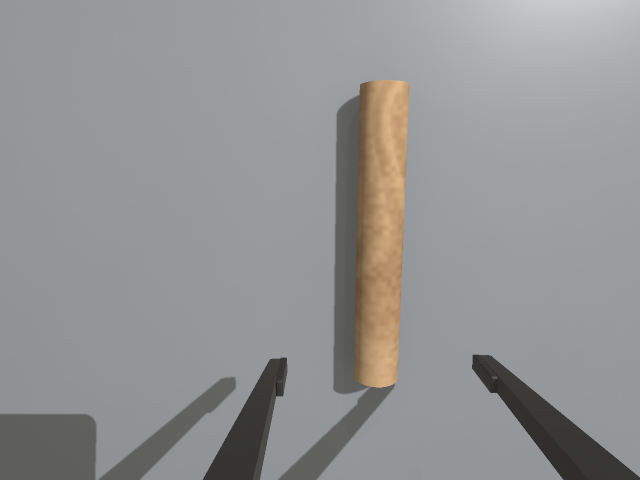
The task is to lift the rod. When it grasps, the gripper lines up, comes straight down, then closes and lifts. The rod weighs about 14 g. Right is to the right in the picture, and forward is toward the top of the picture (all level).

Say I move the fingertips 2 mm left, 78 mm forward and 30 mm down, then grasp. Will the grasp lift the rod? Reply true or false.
true
